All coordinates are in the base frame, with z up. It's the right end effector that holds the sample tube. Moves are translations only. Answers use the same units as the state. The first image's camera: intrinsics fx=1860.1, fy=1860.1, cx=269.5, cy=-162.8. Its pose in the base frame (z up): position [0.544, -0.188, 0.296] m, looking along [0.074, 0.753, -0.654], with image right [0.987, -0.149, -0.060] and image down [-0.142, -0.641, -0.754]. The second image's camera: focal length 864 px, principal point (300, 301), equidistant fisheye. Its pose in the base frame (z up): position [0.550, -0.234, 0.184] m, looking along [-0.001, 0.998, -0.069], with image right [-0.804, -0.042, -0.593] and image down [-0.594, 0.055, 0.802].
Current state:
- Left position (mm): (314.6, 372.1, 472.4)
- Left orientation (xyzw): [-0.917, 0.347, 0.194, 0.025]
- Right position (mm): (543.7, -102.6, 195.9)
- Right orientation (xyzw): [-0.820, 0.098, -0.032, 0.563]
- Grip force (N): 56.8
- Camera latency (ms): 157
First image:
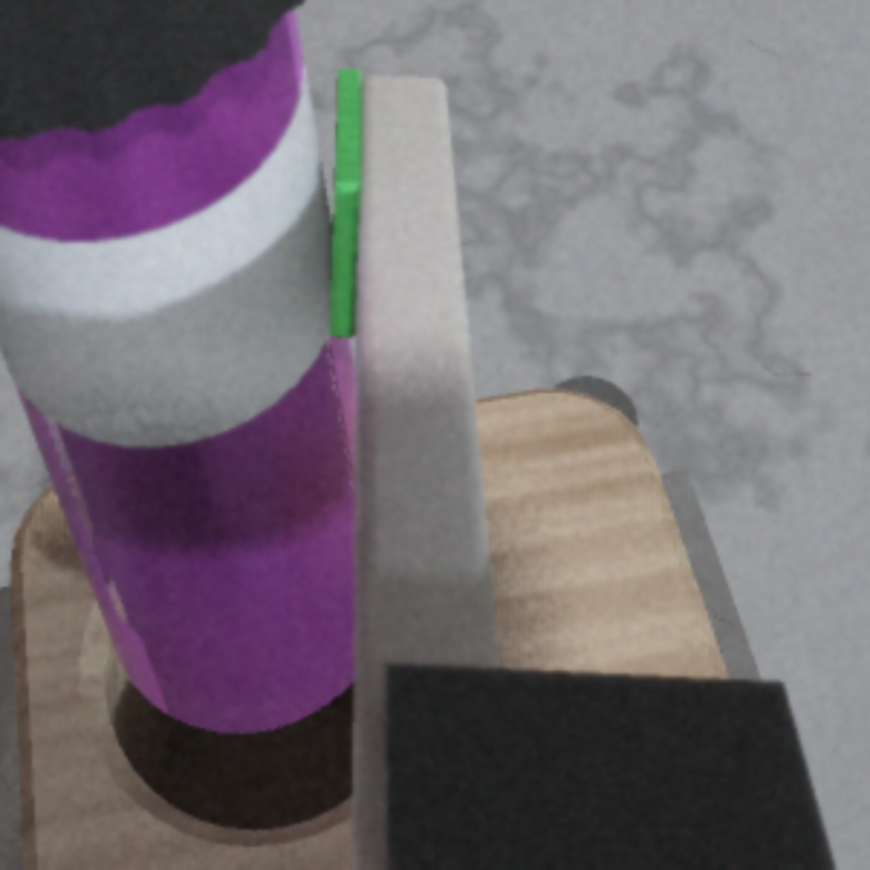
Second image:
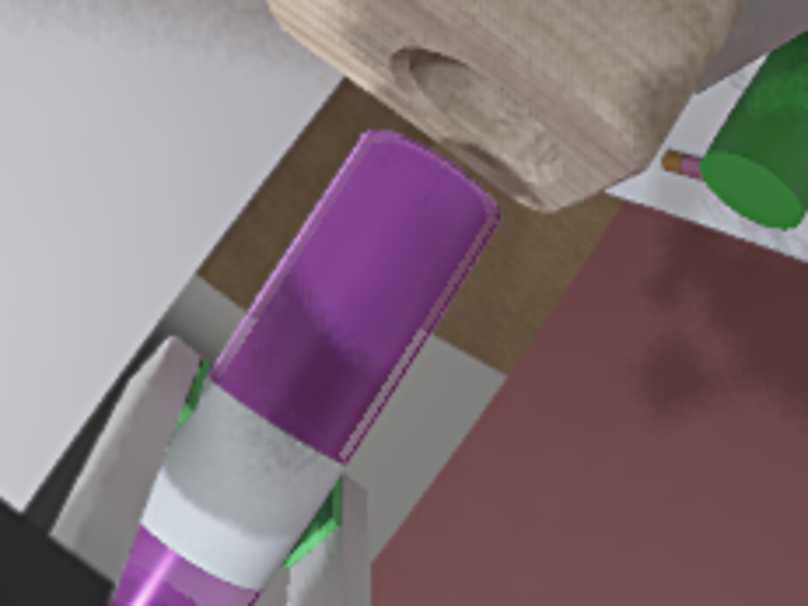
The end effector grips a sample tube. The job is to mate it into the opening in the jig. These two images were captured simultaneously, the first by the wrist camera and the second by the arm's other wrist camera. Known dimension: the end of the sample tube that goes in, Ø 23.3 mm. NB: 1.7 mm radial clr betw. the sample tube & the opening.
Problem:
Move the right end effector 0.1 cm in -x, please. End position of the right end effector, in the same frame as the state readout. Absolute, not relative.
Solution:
(542.7, -102.6, 195.9)
